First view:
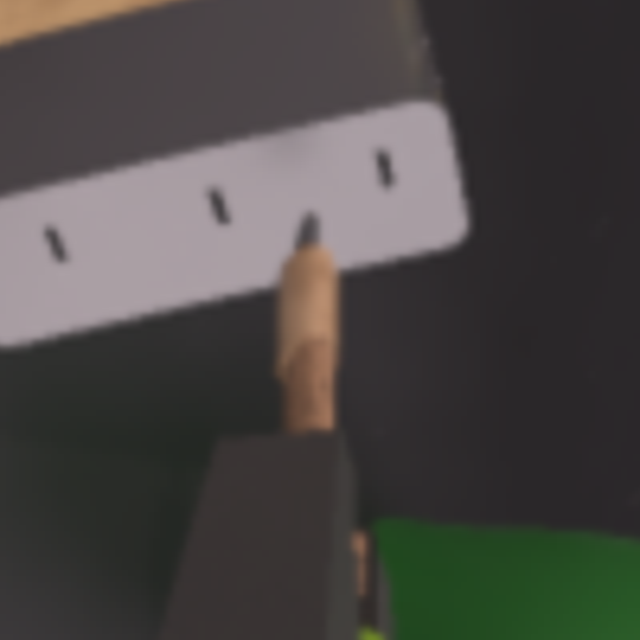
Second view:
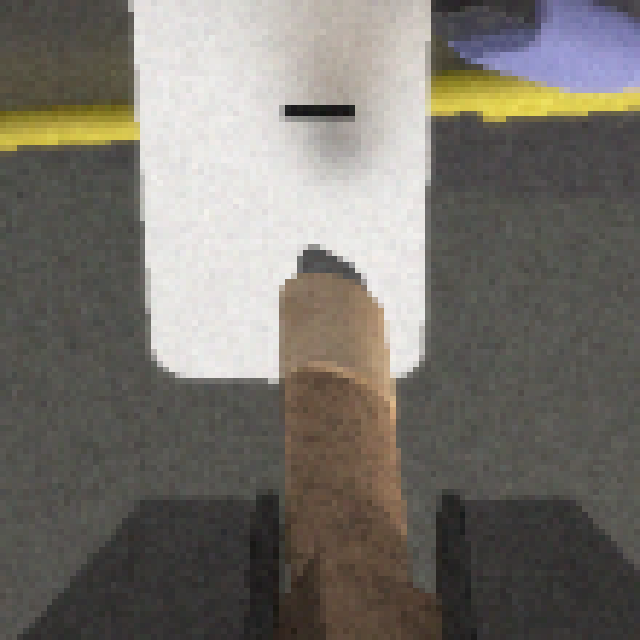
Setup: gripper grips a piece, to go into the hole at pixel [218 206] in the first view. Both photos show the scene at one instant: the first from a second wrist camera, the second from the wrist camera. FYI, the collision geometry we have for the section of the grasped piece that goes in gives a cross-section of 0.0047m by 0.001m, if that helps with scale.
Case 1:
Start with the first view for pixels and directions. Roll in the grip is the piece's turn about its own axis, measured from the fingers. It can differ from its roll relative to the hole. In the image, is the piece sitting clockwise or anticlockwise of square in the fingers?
clockwise

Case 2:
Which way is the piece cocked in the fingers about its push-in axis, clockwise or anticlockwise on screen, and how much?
clockwise, 29°

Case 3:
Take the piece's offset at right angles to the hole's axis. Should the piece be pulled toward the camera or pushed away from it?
pushed

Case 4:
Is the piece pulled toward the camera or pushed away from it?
pulled

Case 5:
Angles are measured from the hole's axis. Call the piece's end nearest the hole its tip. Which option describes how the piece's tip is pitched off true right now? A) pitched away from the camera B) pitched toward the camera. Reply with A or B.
A

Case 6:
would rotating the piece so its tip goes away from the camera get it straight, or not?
no

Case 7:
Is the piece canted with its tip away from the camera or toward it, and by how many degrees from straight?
Tip away from the camera, 2°

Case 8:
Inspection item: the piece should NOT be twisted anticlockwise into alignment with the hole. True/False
False

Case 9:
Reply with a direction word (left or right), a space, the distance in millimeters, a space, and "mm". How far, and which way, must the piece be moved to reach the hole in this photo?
left 8 mm

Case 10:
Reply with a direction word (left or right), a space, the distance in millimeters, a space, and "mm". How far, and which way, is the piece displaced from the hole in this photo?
right 8 mm

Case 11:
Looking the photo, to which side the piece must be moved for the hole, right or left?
Left

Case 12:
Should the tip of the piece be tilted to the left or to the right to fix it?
The tip should be tilted to the left.
